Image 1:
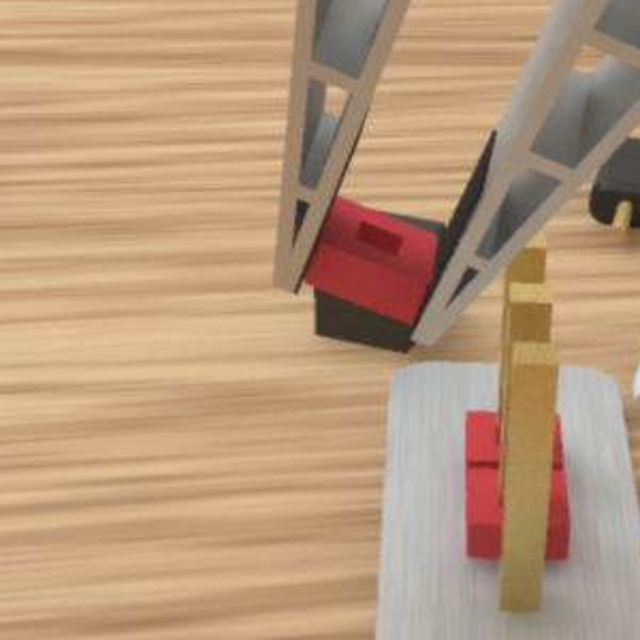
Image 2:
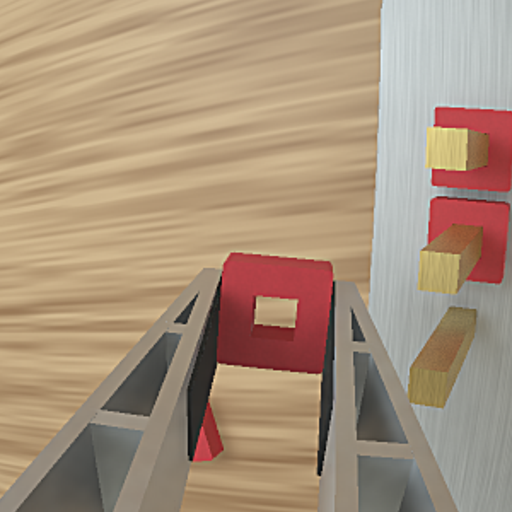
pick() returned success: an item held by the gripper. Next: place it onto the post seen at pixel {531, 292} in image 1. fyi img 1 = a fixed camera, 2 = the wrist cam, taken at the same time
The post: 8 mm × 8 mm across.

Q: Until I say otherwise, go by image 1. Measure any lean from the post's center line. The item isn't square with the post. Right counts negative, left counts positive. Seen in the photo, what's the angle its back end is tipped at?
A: -19.8°
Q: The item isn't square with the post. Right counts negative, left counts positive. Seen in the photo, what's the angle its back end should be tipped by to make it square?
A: 19.8°
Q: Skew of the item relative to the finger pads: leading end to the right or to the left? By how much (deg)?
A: 0.0 degrees
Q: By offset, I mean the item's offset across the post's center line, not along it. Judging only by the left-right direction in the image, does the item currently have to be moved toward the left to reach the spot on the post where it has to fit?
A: No
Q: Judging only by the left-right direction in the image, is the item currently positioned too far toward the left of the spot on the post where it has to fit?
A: Yes
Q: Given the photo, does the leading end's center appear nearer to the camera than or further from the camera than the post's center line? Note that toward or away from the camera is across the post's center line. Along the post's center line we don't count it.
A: nearer
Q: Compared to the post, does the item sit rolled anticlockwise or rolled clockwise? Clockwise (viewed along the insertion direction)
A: clockwise
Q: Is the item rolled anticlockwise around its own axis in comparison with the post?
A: no
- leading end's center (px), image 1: (363, 278)
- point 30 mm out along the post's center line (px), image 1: (540, 142)
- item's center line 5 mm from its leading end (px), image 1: (373, 255)
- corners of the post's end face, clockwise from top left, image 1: (509, 282), (550, 284), (552, 302), (510, 301)
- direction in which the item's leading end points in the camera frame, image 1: [-0.39, 0.74, 0.56]
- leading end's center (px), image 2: (276, 306)
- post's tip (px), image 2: (438, 272)
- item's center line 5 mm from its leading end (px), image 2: (274, 313)
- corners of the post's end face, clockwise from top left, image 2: (420, 250), (459, 254), (456, 294), (417, 290)
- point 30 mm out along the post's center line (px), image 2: (406, 307)
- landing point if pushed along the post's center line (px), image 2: (288, 299)
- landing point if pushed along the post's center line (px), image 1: (363, 309)
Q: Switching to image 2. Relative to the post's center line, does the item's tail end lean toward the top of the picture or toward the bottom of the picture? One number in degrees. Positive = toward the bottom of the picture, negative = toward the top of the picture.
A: 1.8
